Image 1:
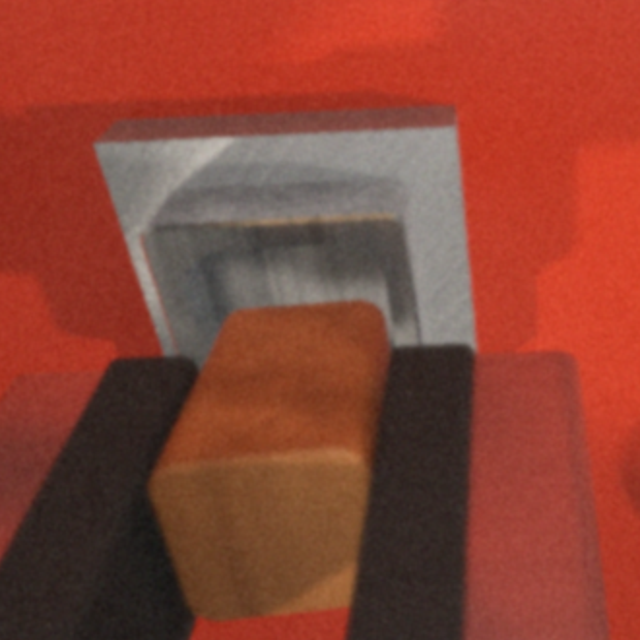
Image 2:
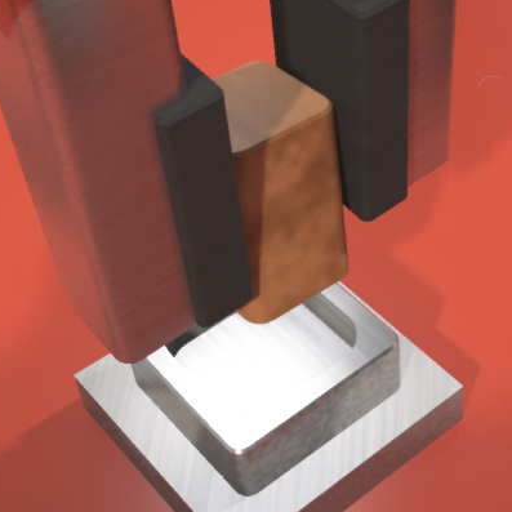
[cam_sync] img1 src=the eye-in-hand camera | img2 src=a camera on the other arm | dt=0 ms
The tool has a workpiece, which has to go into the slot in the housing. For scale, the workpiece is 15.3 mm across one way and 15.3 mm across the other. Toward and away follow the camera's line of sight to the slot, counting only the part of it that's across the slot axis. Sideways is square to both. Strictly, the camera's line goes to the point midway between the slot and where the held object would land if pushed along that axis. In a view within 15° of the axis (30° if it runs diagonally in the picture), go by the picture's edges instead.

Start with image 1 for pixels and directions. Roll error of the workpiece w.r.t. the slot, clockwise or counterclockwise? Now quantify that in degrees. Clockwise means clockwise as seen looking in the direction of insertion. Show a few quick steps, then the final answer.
Across its leading end, its midline runs from (240, 377) to (388, 364)
Matched to the slot, that would run from (240, 377) to (388, 364)
So it's rolled about 0°
Answer: 0°

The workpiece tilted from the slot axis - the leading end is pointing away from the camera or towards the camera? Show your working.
If it were straight, the workpiece would be seen about 36° from end-on
It's seen about 31° from end-on
Its back end leans 36 - 31 = 5° towards the camera, so its leading end points away from the camera
Answer: away

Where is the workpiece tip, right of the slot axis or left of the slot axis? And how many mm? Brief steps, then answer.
Leading end at (315, 371), slot at (296, 332)
Gap along the axis ≈ 8.7 mm
Pushed straight in, it lands at (326, 324)
Its miss has a component of 27.5 px right
Scale that way ≈ 9.67 px/mm
Offset = 27.5 / 9.67 = 2.8 mm
Answer: 2.8 mm right
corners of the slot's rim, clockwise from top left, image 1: (172, 253), (379, 241), (403, 400), (221, 413)
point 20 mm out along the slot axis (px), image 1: (259, 453)
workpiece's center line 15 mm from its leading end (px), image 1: (293, 460)
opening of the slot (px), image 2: (260, 335)
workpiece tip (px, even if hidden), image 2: (271, 272)
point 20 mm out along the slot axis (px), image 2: (243, 223)
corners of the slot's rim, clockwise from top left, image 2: (148, 331), (276, 254), (373, 338), (242, 428)
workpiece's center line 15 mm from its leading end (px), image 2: (257, 176)
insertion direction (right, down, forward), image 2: [-0.01, 0.74, 0.67]
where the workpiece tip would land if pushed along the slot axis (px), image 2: (278, 318)

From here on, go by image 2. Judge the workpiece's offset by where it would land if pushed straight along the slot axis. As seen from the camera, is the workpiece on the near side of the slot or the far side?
far

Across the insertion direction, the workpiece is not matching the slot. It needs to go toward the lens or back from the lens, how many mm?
Toward the lens, 2.4 mm.
